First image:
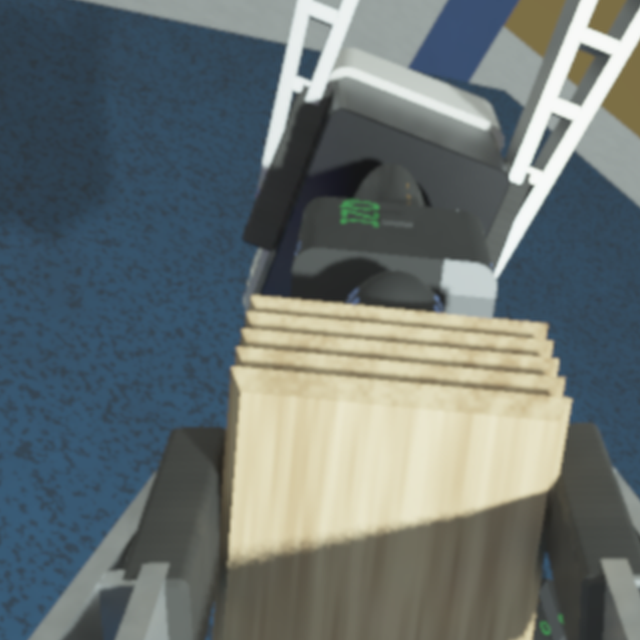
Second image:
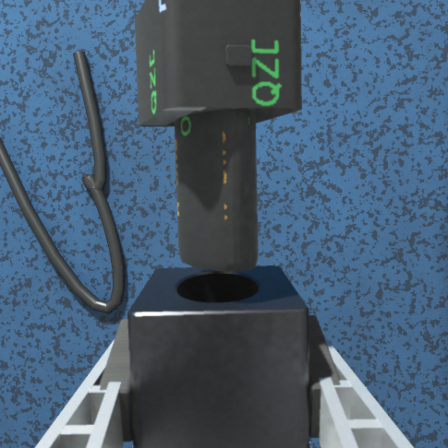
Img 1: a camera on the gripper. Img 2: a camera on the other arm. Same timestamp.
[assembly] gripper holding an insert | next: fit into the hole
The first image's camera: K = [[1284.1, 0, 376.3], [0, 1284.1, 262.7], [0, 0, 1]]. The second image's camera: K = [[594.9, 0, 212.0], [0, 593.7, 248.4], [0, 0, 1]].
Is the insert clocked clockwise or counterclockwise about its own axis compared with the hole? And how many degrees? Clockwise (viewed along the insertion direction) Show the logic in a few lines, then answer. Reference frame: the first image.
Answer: Across its tip, its midline runs from [342, 250] to [423, 258]
Matched to the hole, that would run from [345, 240] to [420, 268]
So it's rolled about 16° counterclockwise
So: counterclockwise, 16°

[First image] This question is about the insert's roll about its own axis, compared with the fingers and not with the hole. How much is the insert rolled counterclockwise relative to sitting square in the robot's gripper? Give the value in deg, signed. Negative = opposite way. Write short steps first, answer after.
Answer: Across its tip, its midline runs from [342, 250] to [423, 258]
Square in the fingers, that would run from [342, 254] to [423, 254]
So it's rolled about 6° clockwise
So: -6

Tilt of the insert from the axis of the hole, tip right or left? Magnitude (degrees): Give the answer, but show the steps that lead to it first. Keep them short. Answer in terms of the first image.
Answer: Tip at [382, 254]
50 mm back along its center line: [382, 381]
If it were straight, that would be at [383, 377]
The difference has a component of 0.8 px left
At about 7.86 px/mm, that's 0.8 / 7.86 = 0.1 mm
Its tail end leans asin(0.1 / 50) = 0° that way
So: 0°

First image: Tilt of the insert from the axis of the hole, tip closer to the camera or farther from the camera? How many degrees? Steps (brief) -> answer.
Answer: If it were straight, the insert would be seen about 18° from end-on
It's seen about 19° from end-on
Its tail end leans 19 - 18 = 1° farther from the camera, so its tip points closer to the camera
So: closer, 1°

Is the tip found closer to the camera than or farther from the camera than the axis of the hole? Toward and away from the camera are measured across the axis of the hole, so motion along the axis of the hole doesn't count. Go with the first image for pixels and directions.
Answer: closer
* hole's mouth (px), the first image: [369, 273]
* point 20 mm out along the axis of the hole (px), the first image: [368, 315]
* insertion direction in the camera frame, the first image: [0.00, -0.32, 0.95]
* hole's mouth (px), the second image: [217, 284]
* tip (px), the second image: [216, 260]
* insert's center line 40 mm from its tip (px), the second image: [211, 59]
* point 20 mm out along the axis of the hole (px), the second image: [215, 191]
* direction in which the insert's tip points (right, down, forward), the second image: [0.03, 0.99, 0.11]
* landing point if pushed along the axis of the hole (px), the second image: [217, 290]
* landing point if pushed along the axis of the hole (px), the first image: [382, 243]

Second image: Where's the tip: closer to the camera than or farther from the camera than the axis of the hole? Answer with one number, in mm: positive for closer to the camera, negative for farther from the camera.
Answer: +5.9

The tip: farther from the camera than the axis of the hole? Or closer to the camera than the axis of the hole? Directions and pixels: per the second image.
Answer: closer

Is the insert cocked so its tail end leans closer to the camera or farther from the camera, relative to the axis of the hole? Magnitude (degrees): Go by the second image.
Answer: farther, 1°

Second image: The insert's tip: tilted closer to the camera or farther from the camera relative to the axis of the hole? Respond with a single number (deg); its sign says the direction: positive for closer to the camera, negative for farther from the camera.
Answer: +1
